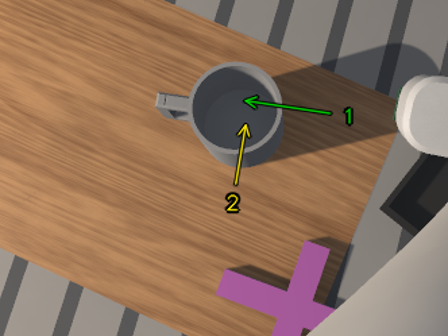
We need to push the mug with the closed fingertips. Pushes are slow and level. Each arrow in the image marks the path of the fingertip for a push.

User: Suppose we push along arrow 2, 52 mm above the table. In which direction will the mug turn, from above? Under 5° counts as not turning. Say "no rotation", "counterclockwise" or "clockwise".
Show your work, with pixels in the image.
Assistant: The push goes from (235, 184) to (245, 125).
In the image, it goes mostly up.
The center of mass is at (232, 118). Projected to the push's height, it's at (230, 113).
The push's line passes right of the center of mass.
Pushing up, right of the center of mass, turns it counterclockwise.
Answer: counterclockwise
